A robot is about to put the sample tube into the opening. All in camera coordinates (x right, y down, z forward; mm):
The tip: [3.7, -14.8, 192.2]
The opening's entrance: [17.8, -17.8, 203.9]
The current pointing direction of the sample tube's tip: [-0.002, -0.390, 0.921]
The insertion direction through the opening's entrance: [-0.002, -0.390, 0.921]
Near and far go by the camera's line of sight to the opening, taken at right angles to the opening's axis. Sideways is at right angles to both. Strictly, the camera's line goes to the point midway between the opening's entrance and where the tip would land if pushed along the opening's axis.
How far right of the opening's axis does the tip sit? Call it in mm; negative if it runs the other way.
-13.6

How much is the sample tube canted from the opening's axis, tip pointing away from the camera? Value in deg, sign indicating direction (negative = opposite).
0.0

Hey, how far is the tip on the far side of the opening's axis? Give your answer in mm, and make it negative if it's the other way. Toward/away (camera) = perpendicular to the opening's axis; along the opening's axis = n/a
-4.3
